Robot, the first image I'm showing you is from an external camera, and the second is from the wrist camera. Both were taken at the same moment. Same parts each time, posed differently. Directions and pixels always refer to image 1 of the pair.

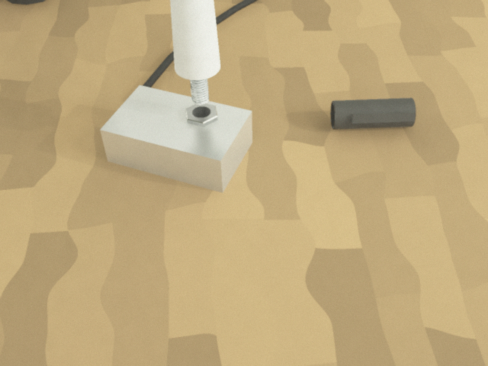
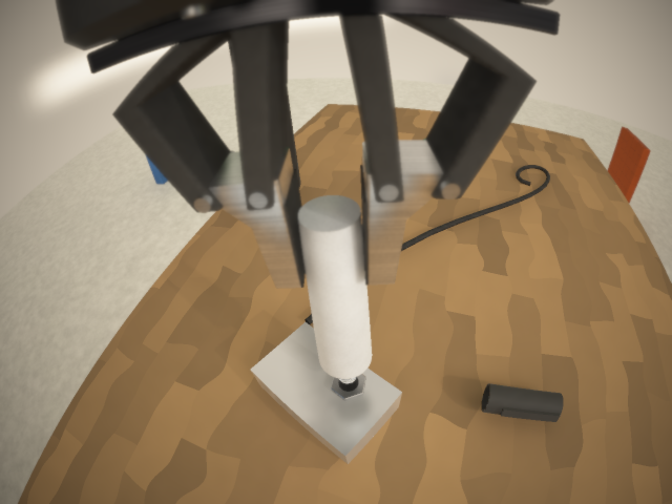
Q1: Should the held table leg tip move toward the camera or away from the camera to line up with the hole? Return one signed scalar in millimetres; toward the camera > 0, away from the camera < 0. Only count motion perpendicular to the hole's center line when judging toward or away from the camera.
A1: 0.0
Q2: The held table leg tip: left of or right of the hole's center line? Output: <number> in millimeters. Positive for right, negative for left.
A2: 0.0
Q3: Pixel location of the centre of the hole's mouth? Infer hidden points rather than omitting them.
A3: [201, 112]
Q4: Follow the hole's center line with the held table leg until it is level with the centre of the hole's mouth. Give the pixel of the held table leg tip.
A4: [201, 112]

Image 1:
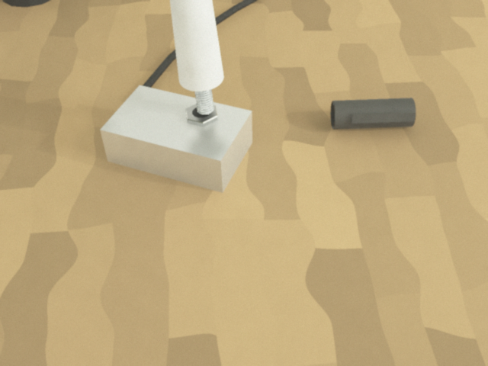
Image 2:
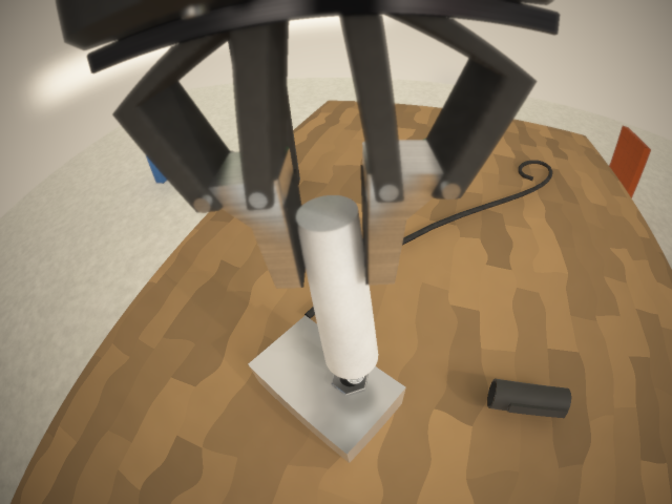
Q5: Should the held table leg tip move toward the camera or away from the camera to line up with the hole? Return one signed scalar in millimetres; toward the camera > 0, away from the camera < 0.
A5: 1.0
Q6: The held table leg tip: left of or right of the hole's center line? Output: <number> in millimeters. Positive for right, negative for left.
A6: 2.6
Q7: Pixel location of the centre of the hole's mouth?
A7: [201, 112]
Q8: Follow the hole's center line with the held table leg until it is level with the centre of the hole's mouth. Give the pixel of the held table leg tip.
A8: [205, 110]

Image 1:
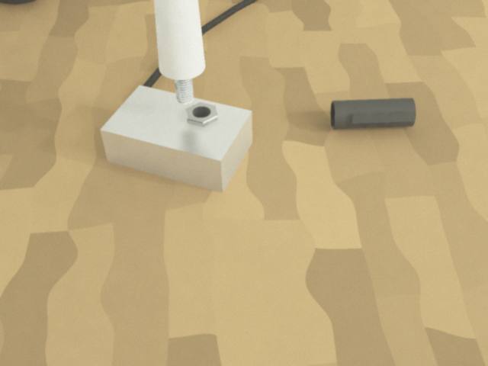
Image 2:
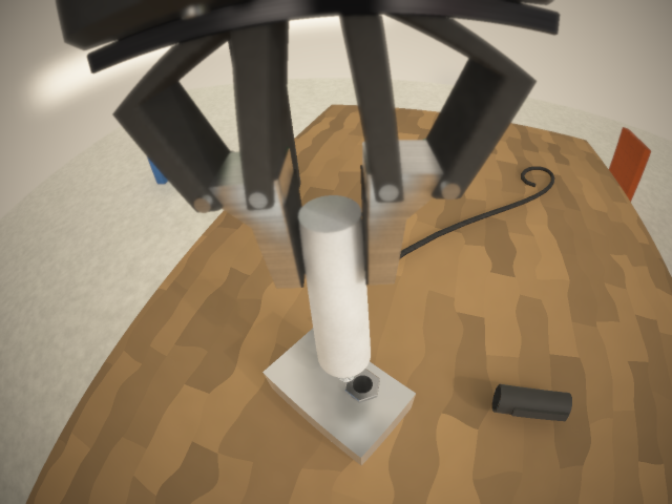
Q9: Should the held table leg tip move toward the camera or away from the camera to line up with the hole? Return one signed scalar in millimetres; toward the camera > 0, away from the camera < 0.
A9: -0.1
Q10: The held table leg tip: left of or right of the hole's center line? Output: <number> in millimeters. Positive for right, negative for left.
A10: -8.6
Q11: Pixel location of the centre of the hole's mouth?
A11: [201, 112]
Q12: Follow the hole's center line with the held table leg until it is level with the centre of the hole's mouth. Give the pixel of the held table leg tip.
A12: [186, 113]

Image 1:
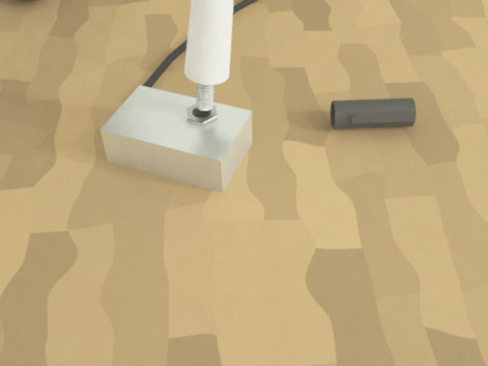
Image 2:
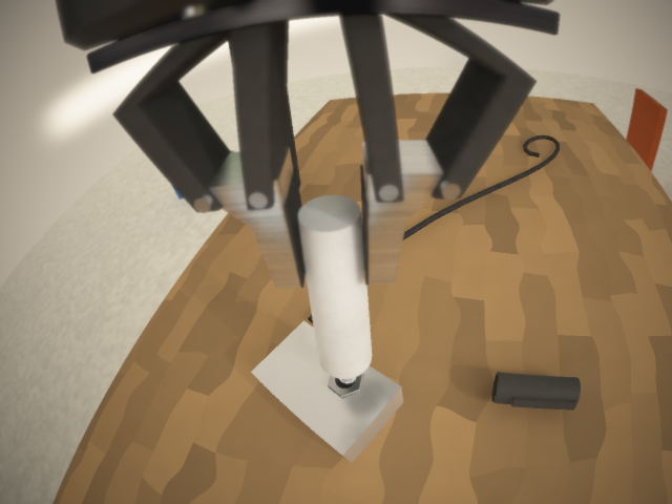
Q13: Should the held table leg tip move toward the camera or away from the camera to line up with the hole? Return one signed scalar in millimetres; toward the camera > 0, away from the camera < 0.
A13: 1.0
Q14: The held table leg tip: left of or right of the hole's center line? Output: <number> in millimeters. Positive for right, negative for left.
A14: 1.8
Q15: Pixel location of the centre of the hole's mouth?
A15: [201, 112]
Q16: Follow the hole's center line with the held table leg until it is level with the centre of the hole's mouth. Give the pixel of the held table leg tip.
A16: [204, 110]
